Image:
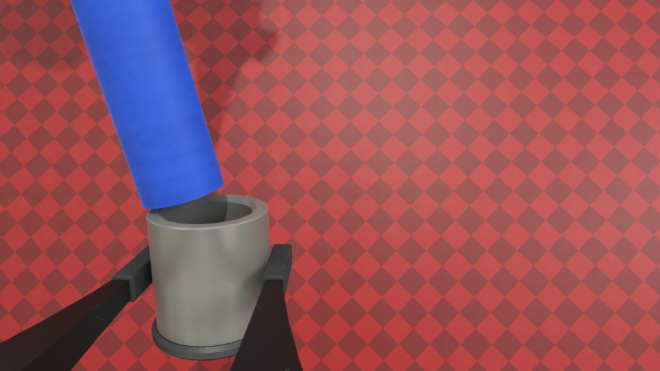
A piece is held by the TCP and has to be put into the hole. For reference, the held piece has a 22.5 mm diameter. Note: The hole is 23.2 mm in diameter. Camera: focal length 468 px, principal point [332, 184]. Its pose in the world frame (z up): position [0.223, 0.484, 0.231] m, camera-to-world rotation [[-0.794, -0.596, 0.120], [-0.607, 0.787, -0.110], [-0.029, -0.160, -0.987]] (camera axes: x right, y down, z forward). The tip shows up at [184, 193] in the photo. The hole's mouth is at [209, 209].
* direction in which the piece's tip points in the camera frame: [0.22, 0.94, 0.27]
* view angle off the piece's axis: 78.1 degrees
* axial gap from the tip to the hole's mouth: 3 mm
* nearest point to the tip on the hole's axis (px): [208, 196]
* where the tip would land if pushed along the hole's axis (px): [184, 205]
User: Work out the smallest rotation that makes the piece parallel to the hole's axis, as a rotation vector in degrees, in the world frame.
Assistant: [5, -2, -11]
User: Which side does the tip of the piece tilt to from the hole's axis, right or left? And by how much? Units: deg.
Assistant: right, 12.6 degrees
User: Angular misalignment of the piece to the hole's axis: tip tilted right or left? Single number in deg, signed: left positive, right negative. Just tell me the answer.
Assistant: -12.6
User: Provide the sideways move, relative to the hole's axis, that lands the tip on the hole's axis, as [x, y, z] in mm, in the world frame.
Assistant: [-7.0, -3.6, 3.1]
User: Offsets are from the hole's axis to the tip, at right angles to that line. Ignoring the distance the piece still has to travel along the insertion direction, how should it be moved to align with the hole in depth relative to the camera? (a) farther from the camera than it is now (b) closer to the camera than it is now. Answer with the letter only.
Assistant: b
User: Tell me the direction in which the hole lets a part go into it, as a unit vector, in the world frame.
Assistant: [-0.55, 0.74, -0.39]
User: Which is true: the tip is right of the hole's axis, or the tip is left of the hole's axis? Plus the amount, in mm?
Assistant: left, 6 mm
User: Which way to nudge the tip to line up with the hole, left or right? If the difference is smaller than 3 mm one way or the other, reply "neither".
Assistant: right
